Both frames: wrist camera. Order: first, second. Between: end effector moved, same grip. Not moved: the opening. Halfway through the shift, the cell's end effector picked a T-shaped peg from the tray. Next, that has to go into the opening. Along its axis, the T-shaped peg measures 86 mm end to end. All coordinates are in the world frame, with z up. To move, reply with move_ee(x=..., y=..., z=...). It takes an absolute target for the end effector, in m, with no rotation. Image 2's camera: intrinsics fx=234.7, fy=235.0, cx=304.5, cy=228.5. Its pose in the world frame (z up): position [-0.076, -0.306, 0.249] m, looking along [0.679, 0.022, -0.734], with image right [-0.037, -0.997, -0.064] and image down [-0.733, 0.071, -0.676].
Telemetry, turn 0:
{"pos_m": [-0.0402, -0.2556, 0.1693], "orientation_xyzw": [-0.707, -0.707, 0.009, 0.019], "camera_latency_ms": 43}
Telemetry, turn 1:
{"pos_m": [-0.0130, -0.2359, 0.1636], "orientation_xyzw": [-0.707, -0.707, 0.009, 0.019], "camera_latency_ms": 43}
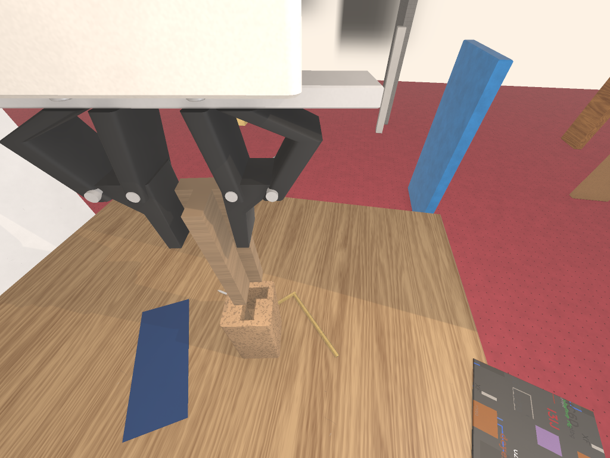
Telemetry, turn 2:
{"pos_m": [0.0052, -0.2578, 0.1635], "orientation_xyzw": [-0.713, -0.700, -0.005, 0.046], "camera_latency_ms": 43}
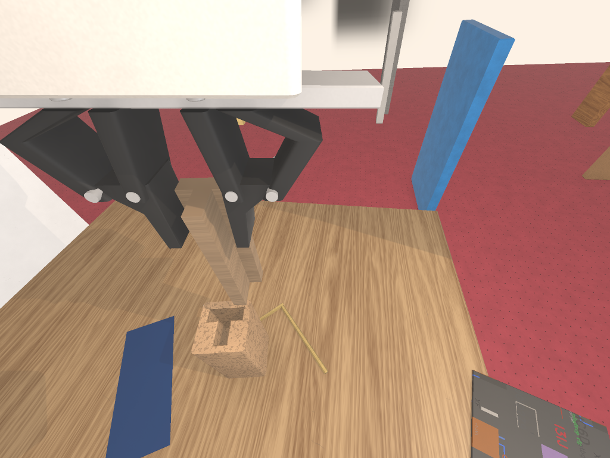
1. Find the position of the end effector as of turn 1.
[-0.0130, -0.2359, 0.1636]
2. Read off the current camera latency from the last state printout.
43 ms
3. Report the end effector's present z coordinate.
0.1635 m
